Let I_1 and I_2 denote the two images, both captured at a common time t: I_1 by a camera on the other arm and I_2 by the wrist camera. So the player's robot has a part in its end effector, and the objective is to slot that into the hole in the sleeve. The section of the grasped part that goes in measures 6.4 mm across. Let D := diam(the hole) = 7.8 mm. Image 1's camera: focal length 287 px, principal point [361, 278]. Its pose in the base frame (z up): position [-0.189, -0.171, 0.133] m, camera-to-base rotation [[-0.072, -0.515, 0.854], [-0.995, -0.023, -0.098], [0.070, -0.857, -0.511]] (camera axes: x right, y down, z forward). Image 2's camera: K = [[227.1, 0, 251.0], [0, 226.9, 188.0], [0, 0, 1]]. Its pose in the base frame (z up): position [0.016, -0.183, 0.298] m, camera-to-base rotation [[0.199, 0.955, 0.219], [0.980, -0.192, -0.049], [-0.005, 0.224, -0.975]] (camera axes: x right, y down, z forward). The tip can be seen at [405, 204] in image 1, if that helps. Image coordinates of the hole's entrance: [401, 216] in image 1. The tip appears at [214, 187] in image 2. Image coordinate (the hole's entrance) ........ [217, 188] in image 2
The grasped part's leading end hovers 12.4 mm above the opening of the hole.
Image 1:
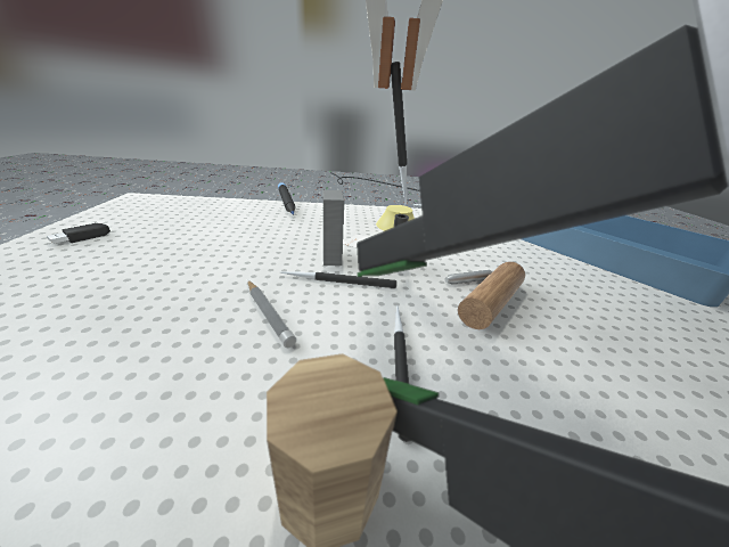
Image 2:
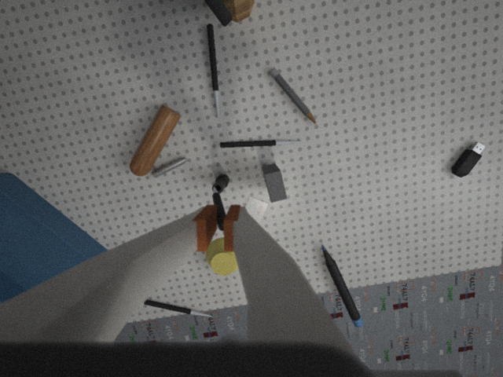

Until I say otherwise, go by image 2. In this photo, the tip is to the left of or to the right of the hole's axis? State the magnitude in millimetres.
2 mm left

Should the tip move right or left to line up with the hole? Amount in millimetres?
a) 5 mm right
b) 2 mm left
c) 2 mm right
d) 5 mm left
c

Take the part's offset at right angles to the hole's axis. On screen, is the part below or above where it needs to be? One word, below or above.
above

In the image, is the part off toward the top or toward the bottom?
Top

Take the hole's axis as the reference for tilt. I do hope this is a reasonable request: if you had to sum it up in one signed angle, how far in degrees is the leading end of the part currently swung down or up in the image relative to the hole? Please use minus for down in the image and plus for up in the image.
+2°

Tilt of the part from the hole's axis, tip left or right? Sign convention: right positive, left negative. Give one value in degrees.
-13

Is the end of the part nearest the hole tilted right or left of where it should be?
left

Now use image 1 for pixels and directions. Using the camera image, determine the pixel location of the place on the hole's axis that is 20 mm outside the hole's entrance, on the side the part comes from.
[405, 194]

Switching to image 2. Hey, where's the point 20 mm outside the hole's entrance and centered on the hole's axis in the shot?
[214, 192]

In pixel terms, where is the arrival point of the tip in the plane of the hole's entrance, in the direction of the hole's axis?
[215, 185]

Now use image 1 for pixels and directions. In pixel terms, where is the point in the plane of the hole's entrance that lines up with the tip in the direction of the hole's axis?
[403, 217]
